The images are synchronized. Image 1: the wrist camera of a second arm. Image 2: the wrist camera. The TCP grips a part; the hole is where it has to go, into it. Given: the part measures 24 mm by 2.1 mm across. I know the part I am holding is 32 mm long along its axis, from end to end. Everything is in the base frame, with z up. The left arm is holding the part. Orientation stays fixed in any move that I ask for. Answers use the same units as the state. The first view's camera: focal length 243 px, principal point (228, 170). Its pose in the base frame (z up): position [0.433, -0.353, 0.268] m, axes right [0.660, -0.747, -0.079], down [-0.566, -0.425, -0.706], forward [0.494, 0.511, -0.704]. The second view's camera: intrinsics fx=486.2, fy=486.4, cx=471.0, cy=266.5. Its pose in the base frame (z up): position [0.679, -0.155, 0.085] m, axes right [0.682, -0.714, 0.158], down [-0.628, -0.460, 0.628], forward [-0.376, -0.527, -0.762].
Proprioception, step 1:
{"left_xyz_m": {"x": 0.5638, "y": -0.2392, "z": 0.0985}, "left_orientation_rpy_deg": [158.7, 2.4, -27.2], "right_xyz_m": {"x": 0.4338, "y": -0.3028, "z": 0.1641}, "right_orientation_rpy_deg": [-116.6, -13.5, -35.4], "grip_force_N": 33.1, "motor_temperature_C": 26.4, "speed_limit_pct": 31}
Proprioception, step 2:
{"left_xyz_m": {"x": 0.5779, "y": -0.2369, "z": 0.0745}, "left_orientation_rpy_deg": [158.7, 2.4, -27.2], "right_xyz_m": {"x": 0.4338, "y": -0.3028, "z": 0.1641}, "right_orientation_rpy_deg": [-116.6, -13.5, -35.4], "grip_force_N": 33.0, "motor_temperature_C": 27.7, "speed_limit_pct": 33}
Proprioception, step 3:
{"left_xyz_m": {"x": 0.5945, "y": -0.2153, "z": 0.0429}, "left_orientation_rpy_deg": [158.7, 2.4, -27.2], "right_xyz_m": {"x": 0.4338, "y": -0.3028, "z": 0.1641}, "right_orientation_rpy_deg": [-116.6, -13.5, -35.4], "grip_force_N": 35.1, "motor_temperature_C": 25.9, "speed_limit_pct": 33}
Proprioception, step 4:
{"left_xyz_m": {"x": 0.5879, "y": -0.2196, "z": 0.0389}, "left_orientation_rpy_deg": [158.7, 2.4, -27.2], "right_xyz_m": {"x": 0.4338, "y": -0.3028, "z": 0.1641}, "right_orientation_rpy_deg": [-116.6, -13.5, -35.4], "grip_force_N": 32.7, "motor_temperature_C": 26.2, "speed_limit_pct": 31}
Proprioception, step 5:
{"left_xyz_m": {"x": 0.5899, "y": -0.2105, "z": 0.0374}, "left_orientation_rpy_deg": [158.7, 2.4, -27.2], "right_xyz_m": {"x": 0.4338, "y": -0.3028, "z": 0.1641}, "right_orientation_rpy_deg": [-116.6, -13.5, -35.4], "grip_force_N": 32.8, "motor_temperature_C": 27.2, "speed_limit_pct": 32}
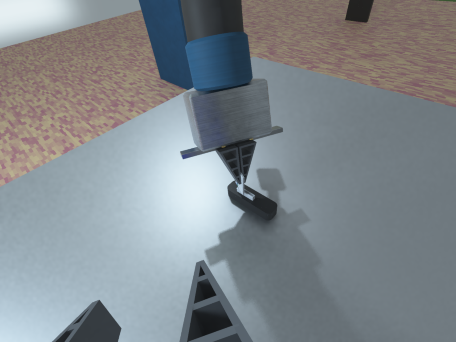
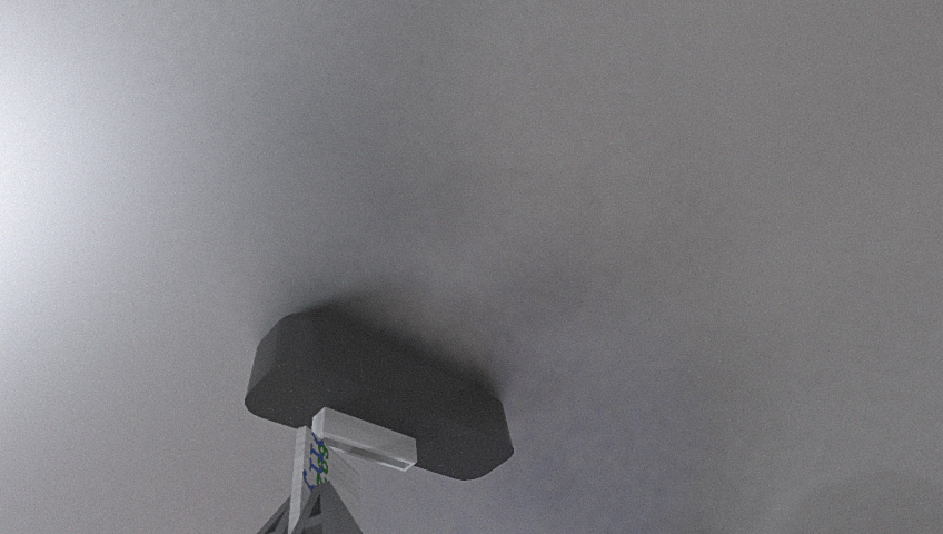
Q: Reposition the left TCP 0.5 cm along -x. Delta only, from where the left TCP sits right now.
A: {"x": -0.0050, "y": 0.0000, "z": 0.0000}
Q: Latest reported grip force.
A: 32.8 N
